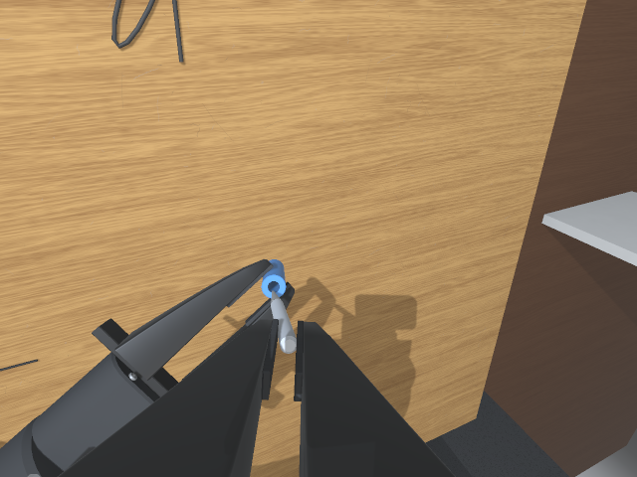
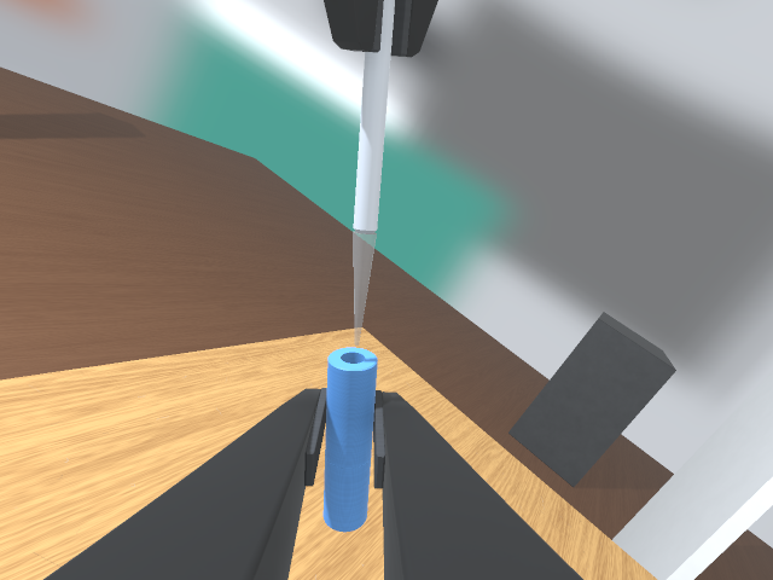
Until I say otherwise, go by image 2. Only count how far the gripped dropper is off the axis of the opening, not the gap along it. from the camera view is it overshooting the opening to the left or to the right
to the right

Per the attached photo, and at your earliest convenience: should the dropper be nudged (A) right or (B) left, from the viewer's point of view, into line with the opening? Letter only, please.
B

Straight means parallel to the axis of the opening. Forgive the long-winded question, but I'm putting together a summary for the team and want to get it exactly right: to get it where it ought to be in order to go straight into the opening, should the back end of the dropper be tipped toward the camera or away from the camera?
Toward

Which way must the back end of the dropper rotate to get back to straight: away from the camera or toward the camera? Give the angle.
Toward the camera, 4°

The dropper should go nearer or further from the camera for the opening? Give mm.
Further, 1.4 mm.

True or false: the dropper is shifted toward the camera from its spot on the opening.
True
